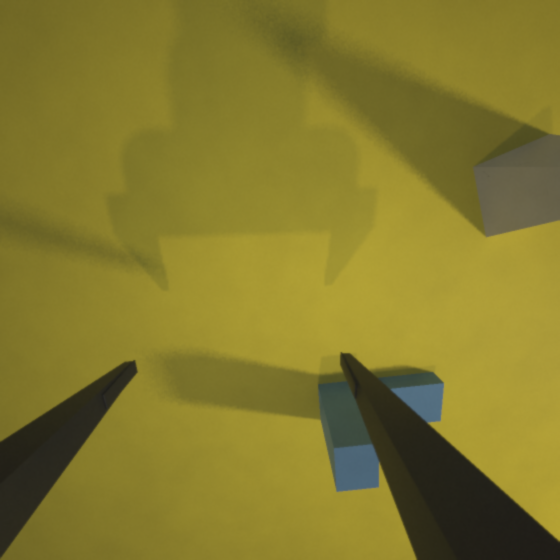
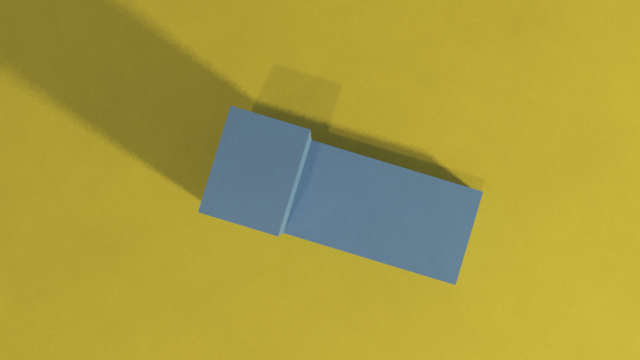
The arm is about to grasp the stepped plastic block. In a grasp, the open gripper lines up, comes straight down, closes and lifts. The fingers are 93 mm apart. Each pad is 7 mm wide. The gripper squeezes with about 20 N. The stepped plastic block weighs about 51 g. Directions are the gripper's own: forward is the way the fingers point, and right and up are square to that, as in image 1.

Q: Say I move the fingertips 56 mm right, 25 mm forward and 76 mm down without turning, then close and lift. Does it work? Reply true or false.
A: true

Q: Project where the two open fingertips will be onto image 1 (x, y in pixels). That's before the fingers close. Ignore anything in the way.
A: (268, 441) and (411, 435)

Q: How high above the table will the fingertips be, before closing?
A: 22 mm

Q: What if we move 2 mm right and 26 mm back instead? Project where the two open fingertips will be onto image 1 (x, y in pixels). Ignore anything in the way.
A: (103, 409) and (362, 398)

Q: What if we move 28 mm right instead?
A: (198, 363) and (400, 355)

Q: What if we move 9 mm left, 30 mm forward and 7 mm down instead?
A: (150, 344) and (310, 338)

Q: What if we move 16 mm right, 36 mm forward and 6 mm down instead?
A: (196, 337) and (349, 332)

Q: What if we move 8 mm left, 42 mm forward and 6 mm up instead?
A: (158, 315) and (310, 310)
